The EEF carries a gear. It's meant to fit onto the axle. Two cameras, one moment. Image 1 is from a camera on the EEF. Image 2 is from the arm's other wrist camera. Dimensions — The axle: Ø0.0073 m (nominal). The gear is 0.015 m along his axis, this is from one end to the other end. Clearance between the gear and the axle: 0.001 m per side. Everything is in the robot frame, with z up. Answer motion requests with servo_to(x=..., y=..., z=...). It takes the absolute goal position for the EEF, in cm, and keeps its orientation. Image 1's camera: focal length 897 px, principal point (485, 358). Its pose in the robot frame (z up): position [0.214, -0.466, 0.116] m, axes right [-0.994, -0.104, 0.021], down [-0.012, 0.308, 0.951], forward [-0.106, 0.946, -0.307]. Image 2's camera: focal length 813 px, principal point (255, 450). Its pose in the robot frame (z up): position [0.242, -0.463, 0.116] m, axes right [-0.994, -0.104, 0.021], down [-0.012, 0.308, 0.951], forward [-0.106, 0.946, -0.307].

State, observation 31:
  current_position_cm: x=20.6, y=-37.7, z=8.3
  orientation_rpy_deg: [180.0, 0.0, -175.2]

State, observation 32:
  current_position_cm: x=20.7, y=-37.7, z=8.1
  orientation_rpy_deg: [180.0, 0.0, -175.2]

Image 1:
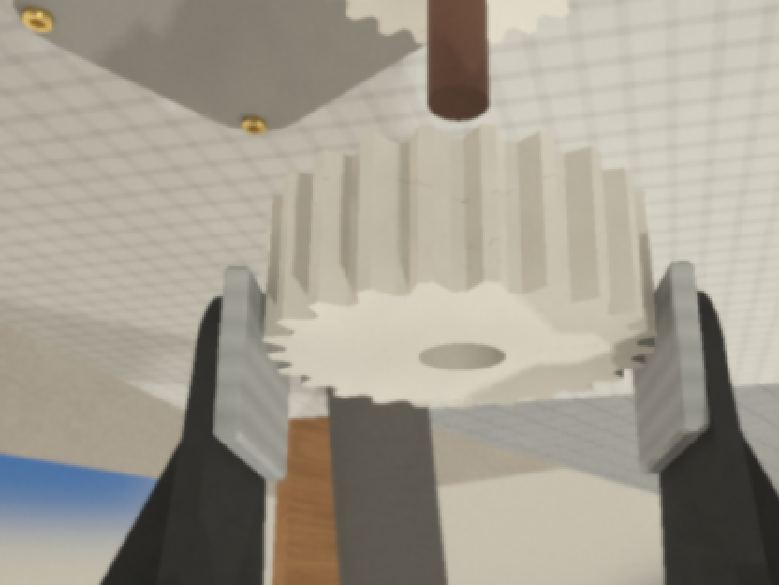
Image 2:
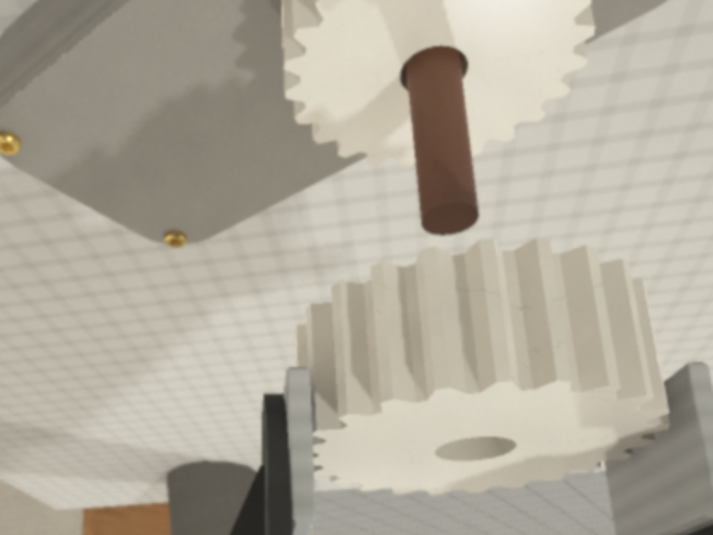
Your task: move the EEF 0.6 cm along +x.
servo_to(x=21.3, y=-37.7, z=8.1)
